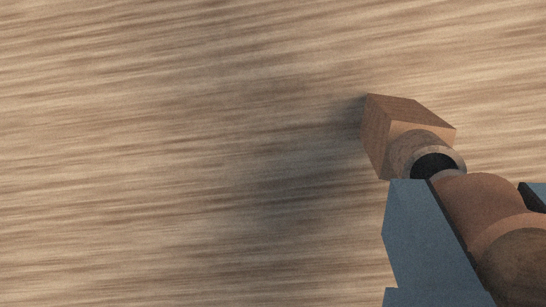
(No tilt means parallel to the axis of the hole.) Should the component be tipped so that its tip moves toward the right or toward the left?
Its tip should move toward the right.
